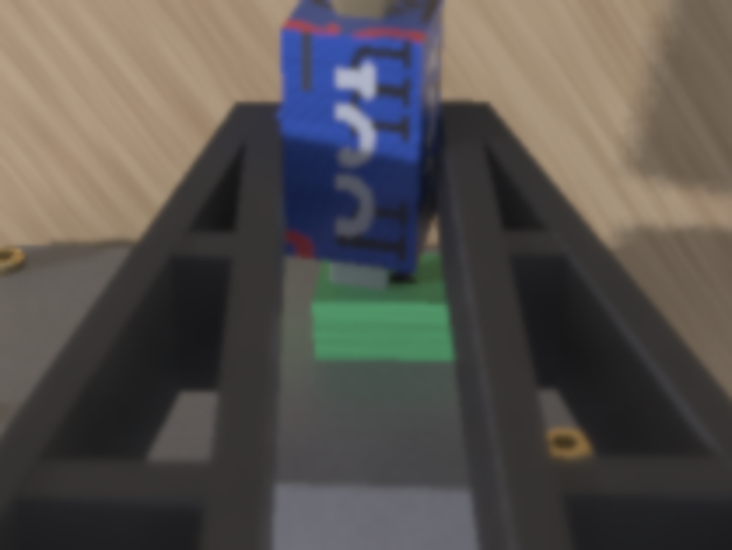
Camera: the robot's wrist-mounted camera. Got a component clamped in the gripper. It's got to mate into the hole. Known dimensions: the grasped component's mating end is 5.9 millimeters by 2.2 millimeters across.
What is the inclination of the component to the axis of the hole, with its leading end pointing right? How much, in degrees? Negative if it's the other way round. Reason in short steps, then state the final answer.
Leading end at (362, 281)
20 mm back along its center line: (363, 105)
If it were straight, that would be at (353, 100)
The difference has a component of 10.0 px right
At about 10.42 px/mm, that's 10.0 / 10.42 = 1.0 mm
Its rear end leans asin(1.0 / 20) = 3° that way, so its leading end points left
Final answer: -3

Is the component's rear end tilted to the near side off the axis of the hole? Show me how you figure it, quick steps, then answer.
If it were straight, the component would be seen about 60° from end-on
It's seen about 56° from end-on
Its rear end leans 60 - 56 = 4° to the near side, so its leading end points to the far side
Final answer: Yes
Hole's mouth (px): (386, 277)
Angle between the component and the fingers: 90 degrees
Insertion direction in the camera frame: [0.05, 0.91, 0.41]
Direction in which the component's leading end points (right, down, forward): [0.00, 0.88, 0.47]

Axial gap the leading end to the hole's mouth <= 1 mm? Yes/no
Yes
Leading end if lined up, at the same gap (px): (386, 274)
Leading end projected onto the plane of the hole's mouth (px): (362, 284)
